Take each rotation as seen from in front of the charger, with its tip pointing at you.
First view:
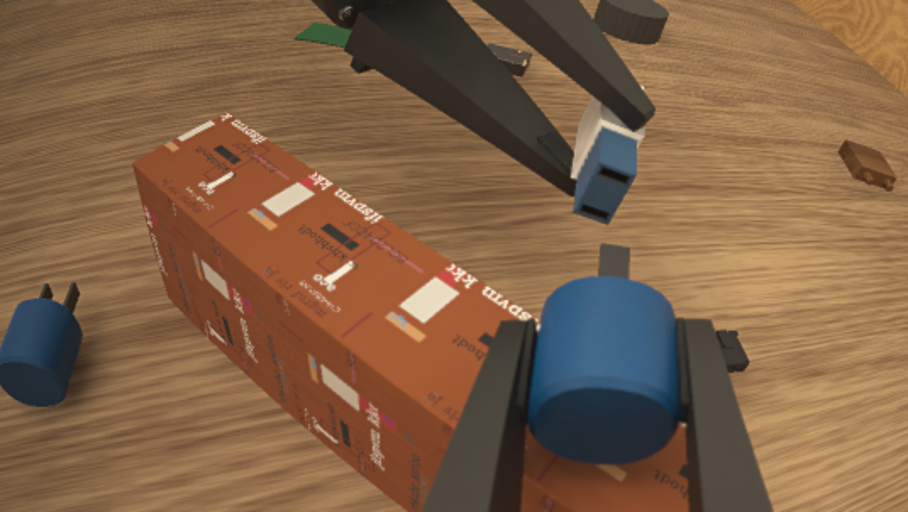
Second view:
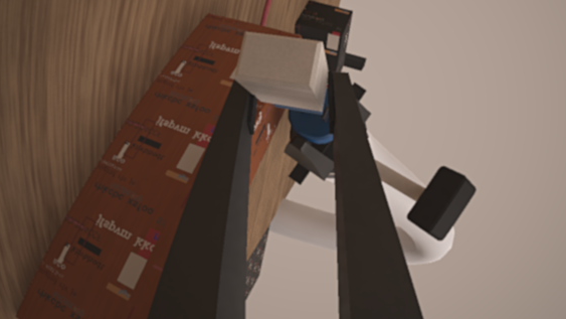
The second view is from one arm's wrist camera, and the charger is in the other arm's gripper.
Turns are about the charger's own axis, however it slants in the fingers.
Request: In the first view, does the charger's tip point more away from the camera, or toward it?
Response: away
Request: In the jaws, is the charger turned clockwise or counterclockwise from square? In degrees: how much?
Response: 12° counterclockwise
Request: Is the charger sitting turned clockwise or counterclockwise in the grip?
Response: counterclockwise
